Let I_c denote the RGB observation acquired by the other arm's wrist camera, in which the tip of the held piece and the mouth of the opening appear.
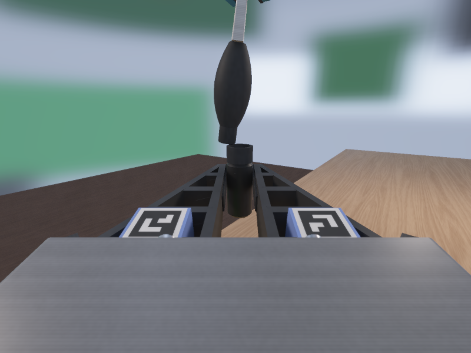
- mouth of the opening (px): [239, 145]
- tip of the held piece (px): [226, 142]
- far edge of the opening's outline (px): [239, 144]
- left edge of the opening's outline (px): [229, 145]
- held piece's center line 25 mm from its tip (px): [232, 93]
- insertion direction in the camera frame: [0.00, 0.95, 0.31]
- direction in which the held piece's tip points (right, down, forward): [-0.13, 0.92, 0.38]
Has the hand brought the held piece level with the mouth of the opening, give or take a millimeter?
yes
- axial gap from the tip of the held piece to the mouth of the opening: 1.0 mm
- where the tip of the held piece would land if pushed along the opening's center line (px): [226, 143]
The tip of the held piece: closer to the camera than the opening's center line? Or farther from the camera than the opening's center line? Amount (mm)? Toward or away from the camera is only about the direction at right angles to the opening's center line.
Unclear from this view: somewhere between 3.0 mm farther and 16.0 mm farther. I'd look again from closer, or from another side.
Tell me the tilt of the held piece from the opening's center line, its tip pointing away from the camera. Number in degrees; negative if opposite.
5
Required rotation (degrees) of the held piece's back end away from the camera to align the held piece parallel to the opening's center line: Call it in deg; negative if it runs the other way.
5
